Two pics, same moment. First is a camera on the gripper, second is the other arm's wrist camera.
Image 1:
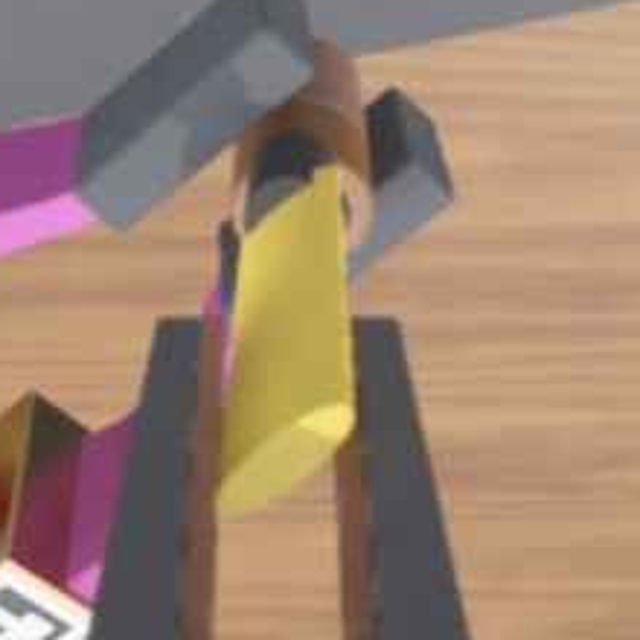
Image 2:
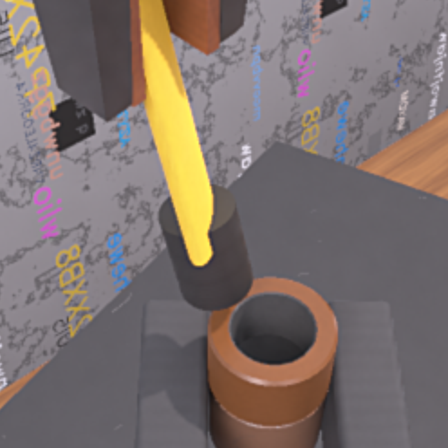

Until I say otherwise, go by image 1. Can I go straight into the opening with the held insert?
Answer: No. Tilt the held insert's tail end 14° away from the viewer, pivoting on its leading end. Move the held insert 1 mm to the right and 8 mm away from the viewer. Then push it straight in.
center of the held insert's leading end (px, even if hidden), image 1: (292, 168)
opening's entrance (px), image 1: (302, 213)
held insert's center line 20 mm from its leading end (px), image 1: (288, 262)
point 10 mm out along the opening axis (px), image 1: (304, 279)
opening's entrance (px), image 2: (273, 327)
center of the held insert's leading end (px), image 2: (217, 285)
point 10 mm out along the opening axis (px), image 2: (277, 277)
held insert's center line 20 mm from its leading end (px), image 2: (180, 153)
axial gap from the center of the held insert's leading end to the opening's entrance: 2 mm
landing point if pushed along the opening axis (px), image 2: (217, 296)
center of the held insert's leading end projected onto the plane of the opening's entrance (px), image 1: (291, 154)
